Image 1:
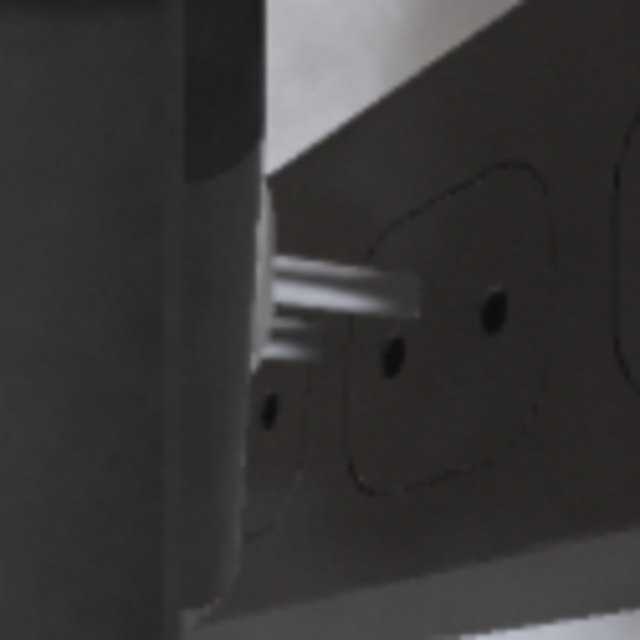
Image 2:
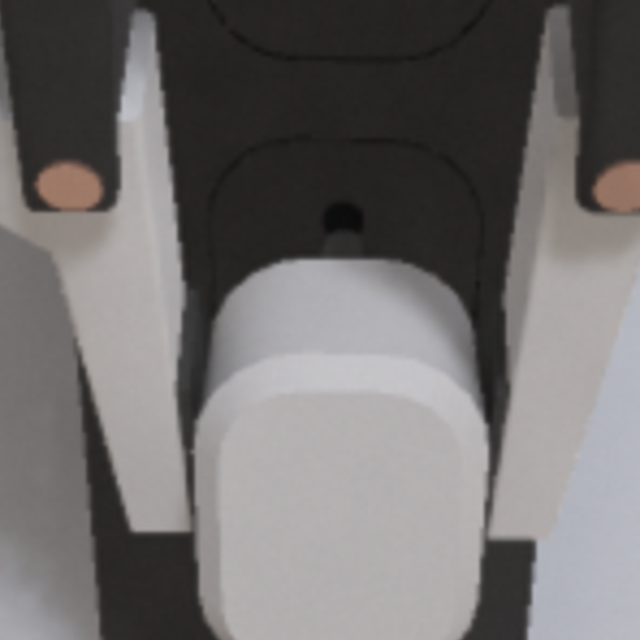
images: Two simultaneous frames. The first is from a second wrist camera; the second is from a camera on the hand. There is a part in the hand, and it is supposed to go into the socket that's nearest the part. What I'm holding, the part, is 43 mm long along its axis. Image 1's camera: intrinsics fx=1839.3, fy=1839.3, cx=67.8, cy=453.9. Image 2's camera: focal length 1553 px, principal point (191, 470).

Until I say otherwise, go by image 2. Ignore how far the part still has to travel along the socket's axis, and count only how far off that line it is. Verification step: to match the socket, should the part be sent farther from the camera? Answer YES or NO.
YES
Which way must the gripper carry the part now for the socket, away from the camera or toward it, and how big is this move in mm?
Away from the camera, 1.5 mm.
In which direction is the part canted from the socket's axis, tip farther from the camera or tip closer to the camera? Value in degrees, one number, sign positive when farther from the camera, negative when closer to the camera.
1
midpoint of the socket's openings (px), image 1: (439, 335)
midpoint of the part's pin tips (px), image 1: (366, 322)
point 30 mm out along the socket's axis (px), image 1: (182, 283)
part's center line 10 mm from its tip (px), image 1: (279, 311)
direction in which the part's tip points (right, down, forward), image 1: [0.93, 0.09, 0.36]
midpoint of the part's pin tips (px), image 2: (342, 325)
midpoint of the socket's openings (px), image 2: (341, 298)
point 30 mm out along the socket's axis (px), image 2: (320, 426)
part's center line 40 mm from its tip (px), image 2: (338, 522)
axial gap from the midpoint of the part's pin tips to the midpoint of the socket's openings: 0.97 cm
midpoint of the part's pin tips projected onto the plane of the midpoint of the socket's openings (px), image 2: (348, 288)
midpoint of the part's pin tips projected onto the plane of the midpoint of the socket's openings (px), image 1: (446, 338)
